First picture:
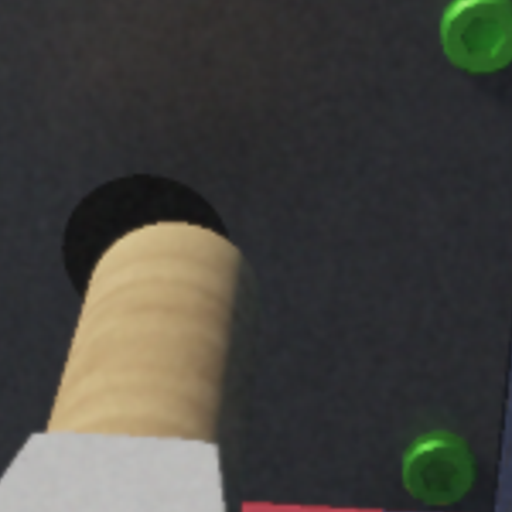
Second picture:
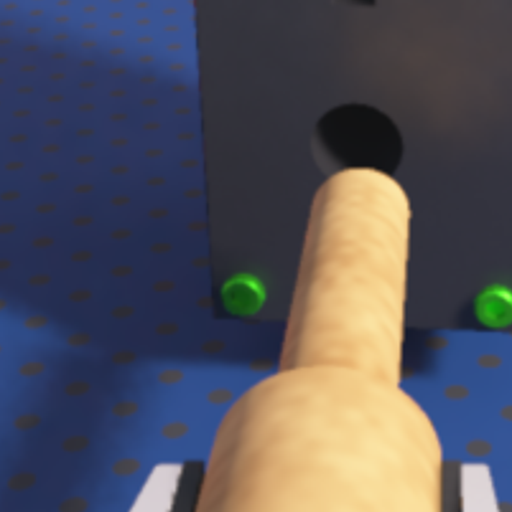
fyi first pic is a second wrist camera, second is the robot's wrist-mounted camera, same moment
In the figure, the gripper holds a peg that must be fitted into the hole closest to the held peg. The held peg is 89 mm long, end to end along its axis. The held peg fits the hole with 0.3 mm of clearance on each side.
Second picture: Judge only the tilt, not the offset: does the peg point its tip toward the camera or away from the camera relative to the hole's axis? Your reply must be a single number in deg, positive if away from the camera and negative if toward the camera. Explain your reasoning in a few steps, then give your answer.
If it were straight, the peg would be seen about 29° from end-on
It's seen about 27° from end-on
Its rear end leans 29 - 27 = 2° toward the camera, so its tip points away from the camera
Answer: 2
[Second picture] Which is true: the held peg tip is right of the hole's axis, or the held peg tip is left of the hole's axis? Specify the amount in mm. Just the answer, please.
right, 3.7 mm
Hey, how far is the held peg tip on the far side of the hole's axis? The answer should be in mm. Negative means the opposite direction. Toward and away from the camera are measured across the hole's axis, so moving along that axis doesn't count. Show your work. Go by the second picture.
The second picture: tip at (360, 213), hole at (357, 146)
The first picture: tip at (175, 306), hole at (146, 253)
Let g be the gap along the axis, d the offset away from the second picture's camera, and s the offset to the right in the second picture
s ≈ 3.7 mm
In the second picture it looks 8.9 mm out along the axis: 0.44 g + 0.9 d - 0.02 s = 8.9
In the first picture it looks 3.0 mm across the axis (right is positive): 0.98 d + 0.18 s = 3.0
Solving: g = 15.5 mm, d = 2.4 mm
Answer: 2.4
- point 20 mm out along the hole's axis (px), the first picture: (127, 361)
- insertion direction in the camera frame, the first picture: [0.00, -0.53, 0.85]
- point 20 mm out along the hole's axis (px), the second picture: (335, 205)
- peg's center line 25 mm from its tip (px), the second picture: (348, 302)
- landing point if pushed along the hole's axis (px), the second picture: (375, 166)
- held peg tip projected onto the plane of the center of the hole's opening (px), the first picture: (188, 225)
